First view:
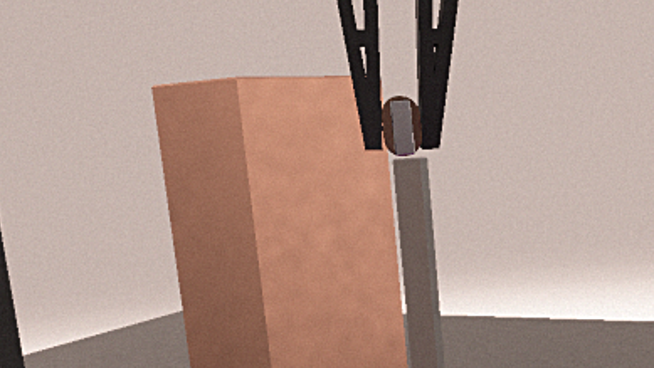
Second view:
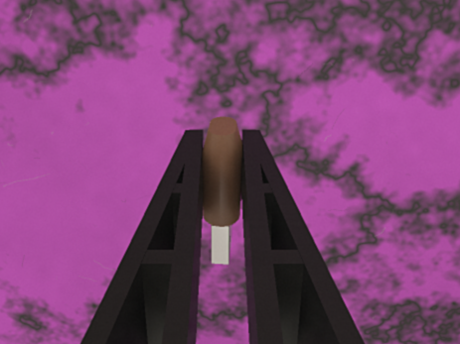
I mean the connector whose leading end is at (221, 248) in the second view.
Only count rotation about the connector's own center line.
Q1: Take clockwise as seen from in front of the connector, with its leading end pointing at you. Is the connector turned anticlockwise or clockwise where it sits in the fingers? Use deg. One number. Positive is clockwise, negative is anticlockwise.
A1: -4
